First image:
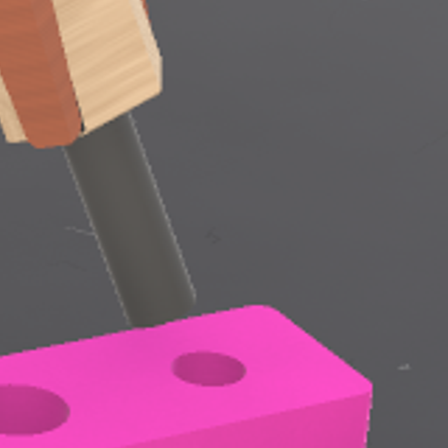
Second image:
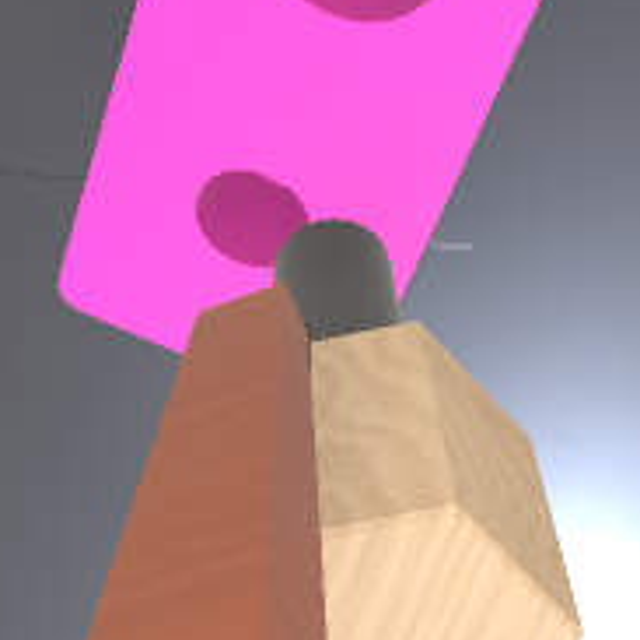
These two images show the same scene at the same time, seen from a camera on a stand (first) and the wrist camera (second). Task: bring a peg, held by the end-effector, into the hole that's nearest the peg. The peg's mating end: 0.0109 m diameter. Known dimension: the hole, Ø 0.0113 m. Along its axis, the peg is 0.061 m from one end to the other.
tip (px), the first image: [161, 309]
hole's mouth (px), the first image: [208, 368]
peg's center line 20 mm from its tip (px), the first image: [118, 192]
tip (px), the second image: [332, 274]
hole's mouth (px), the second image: [252, 219]
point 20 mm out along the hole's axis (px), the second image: [188, 356]
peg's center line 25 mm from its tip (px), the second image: [349, 406]
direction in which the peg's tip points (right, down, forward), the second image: [-0.05, -0.50, 0.86]
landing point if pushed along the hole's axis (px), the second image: [350, 231]
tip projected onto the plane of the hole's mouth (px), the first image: [158, 348]
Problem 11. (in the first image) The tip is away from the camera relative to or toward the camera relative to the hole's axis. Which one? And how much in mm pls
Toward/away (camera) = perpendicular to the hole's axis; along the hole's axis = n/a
away, 5.7 mm
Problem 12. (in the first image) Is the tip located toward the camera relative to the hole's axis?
no
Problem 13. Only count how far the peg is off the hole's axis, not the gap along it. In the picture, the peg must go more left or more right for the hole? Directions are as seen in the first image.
More right
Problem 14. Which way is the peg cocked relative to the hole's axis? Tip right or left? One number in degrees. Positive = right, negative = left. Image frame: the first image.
23
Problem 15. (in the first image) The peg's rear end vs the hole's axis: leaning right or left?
left
